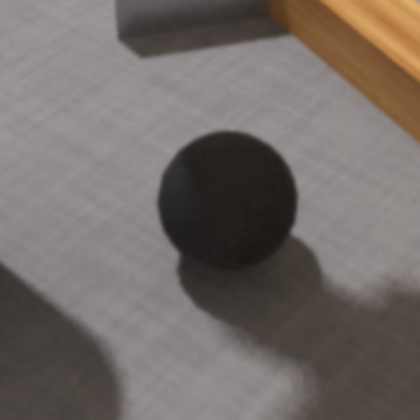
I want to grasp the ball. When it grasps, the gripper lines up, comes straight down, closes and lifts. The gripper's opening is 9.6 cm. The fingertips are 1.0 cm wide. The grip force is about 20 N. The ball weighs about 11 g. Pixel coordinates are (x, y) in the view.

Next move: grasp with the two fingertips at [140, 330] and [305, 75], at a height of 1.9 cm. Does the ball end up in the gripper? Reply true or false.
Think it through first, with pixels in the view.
Way in: clear.
The fingers overlap it by 1.3 cm from their tips.
Width at the pads: 3.1 cm
Once gripped, the pads press on it about 10° from head-on.
Weight: about 11 g
Center of mass: [227, 201], 0.1 cm horizontally from the middle of where it's gripped
The pads can hold that.
Answer: true
